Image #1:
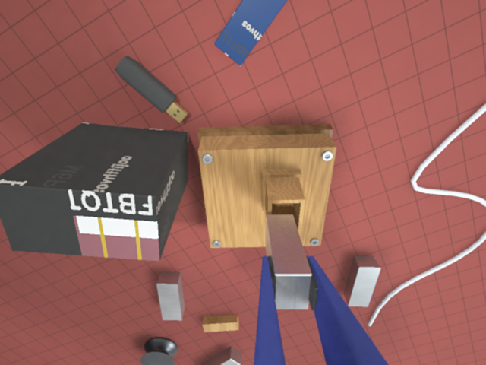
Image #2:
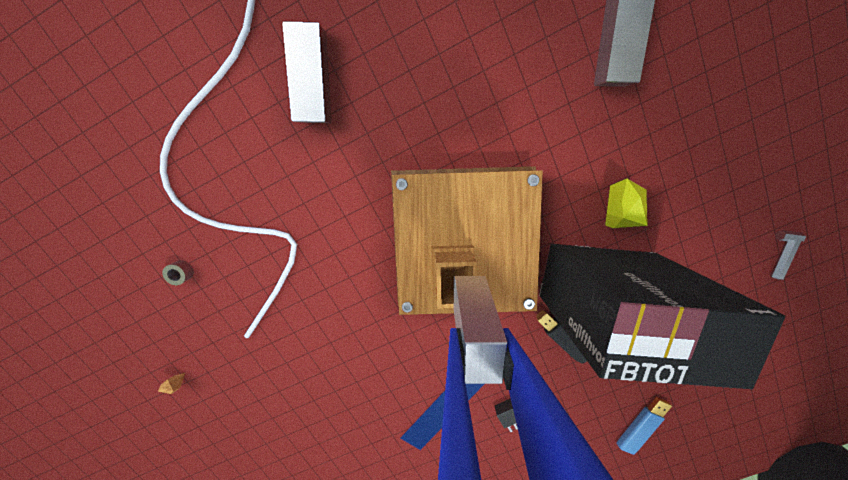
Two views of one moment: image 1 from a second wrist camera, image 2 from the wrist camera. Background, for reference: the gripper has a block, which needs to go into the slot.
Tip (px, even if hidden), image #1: (278,228)
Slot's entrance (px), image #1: (285,216)
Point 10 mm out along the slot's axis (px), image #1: (287,228)
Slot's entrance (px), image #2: (456,285)
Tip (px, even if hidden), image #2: (468,292)
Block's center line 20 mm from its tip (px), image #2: (474,315)
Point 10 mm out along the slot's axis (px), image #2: (458,292)
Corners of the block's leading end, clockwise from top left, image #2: (455,276), (484,276), (481,307), (454,307)
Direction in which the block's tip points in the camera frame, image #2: [0.00, -0.39, 0.92]
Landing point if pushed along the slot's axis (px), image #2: (466,285)
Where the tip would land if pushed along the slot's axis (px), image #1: (276,216)

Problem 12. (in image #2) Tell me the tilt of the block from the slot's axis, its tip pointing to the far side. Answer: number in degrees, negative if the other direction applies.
-10

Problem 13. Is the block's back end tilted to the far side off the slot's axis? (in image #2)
Yes

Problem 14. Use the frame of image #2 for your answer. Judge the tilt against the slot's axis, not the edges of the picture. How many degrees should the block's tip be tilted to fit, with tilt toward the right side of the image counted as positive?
-3°

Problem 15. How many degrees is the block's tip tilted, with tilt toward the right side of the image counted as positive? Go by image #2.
3°

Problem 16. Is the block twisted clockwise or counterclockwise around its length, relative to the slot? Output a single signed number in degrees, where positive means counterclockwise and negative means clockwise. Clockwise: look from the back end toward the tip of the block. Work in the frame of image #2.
-2

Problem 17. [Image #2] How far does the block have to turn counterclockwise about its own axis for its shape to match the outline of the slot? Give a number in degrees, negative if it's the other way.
2

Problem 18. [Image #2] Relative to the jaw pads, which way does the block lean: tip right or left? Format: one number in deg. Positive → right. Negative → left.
0

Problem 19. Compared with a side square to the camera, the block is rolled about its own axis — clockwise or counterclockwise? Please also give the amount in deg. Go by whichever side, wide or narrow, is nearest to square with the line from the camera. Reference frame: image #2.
13° clockwise

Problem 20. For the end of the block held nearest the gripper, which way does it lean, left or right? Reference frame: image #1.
right
